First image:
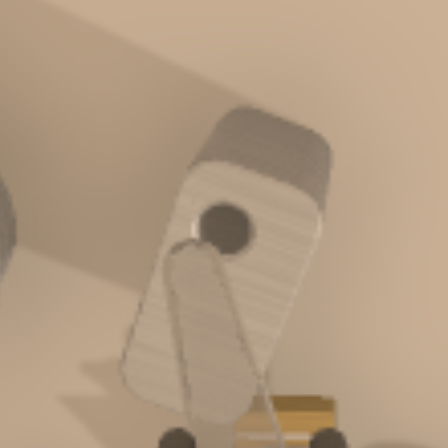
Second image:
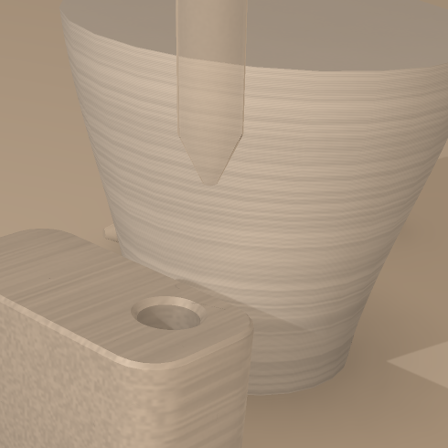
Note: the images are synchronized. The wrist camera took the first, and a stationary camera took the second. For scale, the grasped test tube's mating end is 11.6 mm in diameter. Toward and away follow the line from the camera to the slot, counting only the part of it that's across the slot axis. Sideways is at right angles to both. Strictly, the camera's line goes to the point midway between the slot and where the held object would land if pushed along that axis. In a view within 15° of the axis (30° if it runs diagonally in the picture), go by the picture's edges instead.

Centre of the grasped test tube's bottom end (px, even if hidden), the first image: (188, 250)
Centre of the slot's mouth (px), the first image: (223, 231)
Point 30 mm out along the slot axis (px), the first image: (201, 281)
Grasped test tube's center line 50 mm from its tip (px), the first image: (214, 355)
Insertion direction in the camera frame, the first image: [0.11, -0.42, 0.90]
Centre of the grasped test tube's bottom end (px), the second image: (210, 181)
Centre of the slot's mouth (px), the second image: (169, 312)
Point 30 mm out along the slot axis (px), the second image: (179, 161)
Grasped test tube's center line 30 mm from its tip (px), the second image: (211, 28)
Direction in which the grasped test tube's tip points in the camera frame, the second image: [0.01, 0.76, 0.65]
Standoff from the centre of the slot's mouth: 26 mm
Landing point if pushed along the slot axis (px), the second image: (199, 312)
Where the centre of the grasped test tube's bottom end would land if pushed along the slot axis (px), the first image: (209, 209)
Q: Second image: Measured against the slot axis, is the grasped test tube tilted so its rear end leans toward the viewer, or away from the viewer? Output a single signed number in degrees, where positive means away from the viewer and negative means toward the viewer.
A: -14
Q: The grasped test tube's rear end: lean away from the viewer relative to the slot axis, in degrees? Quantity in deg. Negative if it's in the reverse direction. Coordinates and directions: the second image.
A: -14
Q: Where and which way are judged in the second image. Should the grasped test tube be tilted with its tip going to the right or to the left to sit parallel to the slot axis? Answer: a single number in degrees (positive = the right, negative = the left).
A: -4
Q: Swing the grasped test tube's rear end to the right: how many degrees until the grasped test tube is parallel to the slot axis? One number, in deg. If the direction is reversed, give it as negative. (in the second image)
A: 4
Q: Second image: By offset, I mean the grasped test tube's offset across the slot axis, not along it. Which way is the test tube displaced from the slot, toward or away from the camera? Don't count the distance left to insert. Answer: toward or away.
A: away
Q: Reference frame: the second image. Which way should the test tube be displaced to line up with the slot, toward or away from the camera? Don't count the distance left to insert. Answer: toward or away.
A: toward
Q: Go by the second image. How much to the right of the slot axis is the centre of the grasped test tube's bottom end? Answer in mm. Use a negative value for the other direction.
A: 6
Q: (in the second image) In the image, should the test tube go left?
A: Yes
